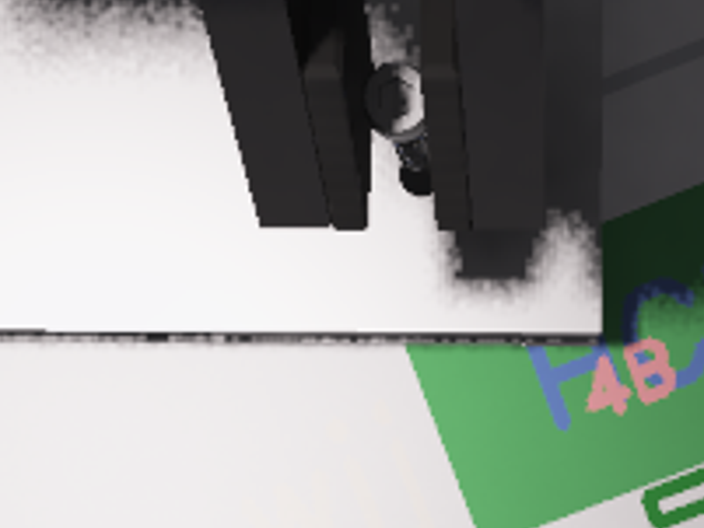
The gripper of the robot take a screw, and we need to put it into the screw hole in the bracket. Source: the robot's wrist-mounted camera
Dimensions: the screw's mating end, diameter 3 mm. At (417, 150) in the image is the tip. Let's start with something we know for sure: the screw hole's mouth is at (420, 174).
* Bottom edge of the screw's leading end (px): (418, 171)
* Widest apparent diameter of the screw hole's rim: 46 px
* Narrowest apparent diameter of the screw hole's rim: 43 px
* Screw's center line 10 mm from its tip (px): (406, 121)
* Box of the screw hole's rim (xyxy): [399, 151, 442, 196]
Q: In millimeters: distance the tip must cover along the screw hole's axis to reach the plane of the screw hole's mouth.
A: Hard to tell when looking along the axis: roughly 7 to 24 mm. A look from the side would settle it.
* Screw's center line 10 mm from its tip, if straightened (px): (406, 122)
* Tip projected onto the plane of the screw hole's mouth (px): (437, 200)
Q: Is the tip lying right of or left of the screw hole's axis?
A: Right
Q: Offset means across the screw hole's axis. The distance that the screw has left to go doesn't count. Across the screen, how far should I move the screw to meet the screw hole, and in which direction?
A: 1.4 mm to the left
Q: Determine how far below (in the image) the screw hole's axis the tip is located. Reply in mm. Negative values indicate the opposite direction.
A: 2.1
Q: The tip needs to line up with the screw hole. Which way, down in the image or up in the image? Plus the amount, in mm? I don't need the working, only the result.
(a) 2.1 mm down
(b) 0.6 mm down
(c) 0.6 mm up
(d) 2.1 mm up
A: d
